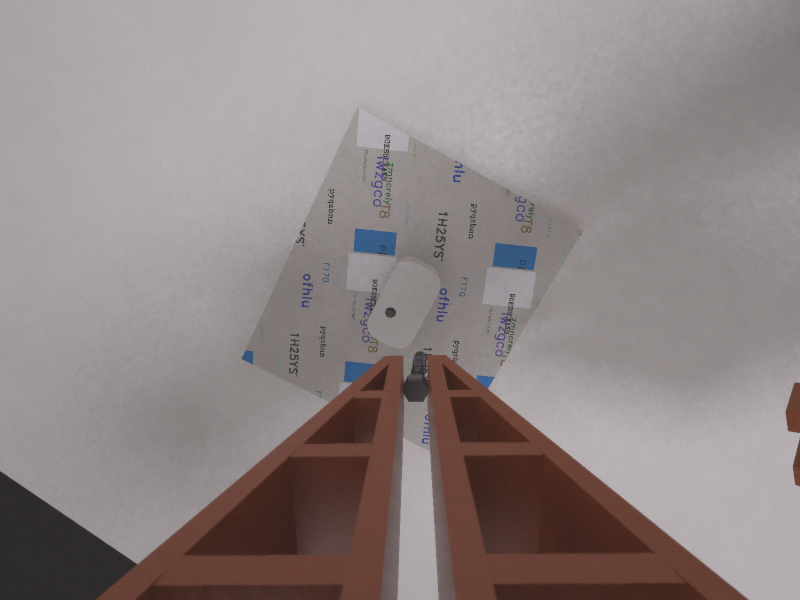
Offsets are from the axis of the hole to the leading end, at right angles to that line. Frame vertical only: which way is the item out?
Toward the top

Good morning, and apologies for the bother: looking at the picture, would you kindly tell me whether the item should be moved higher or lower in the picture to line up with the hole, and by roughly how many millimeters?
Lower, by 9.1 mm

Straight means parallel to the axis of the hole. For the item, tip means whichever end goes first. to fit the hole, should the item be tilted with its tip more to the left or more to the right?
left

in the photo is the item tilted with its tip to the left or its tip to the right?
right

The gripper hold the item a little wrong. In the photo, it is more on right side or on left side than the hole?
Right side

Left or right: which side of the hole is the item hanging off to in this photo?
right

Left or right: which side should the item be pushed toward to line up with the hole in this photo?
left
